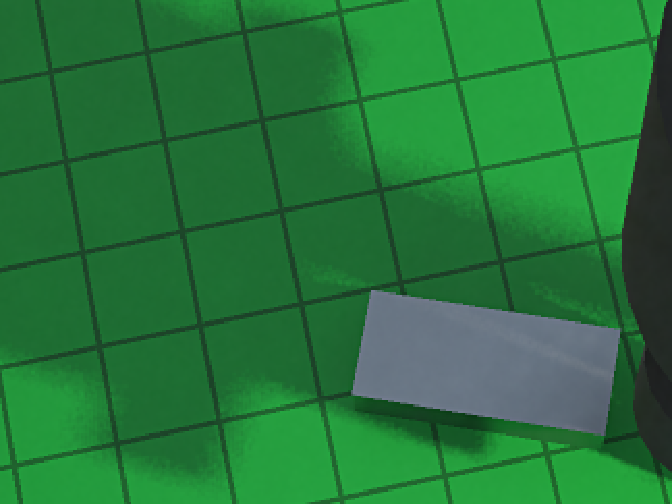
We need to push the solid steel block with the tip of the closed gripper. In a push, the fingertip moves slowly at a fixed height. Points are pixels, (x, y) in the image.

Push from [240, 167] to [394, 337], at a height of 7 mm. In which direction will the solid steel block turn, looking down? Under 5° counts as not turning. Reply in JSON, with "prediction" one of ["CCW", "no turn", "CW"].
{"prediction": "CCW"}
